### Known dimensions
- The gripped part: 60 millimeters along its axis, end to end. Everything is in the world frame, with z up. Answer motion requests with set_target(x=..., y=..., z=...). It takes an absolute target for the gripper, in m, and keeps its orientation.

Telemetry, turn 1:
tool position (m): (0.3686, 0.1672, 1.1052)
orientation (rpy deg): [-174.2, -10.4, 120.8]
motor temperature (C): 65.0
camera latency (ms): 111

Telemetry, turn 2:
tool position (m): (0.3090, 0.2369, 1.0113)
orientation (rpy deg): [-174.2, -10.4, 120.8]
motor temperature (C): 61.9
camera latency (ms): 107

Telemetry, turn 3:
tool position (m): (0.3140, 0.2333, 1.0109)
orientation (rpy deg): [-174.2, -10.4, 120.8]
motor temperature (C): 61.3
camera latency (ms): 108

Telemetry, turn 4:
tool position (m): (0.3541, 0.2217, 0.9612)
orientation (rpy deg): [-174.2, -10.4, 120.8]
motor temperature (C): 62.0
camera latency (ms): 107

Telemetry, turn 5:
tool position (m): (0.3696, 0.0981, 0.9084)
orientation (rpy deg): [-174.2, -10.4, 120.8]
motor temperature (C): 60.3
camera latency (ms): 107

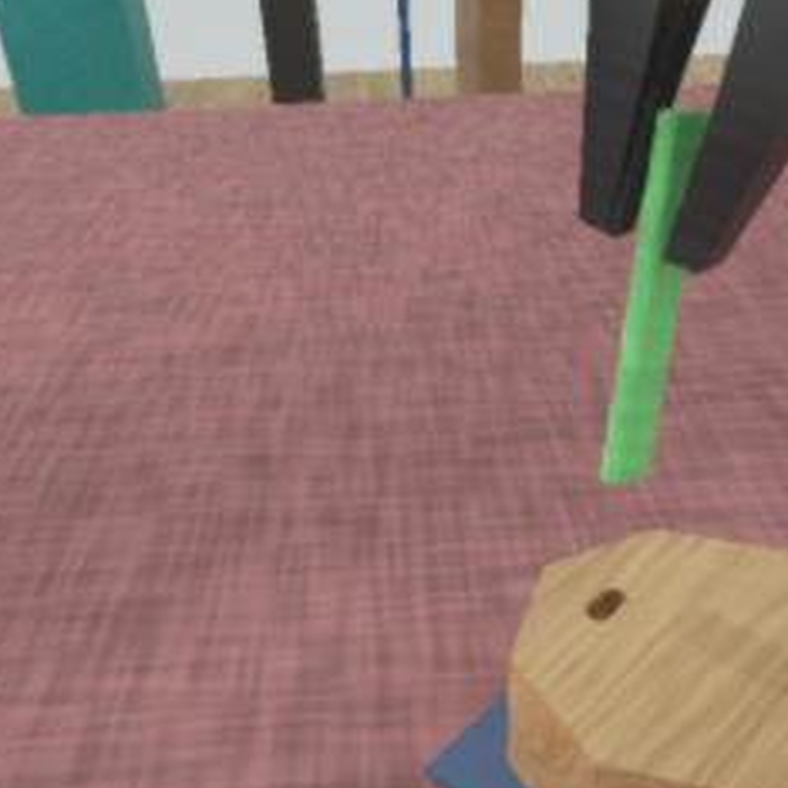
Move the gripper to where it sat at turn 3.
set_target(x=0.3140, y=0.2333, z=1.0109)
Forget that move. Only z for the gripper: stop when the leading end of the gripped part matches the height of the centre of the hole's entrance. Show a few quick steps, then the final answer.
Now at (0.3696, 0.0981, 0.9084)
Move by (0.0000, 0.0000, -0.0188)
x: 0.3696 + 0.0000 = 0.3696
y: 0.0981 + 0.0000 = 0.0981
z: 0.9084 - 0.0188 = 0.8896
=> set_target(x=0.3696, y=0.0981, z=0.8896)
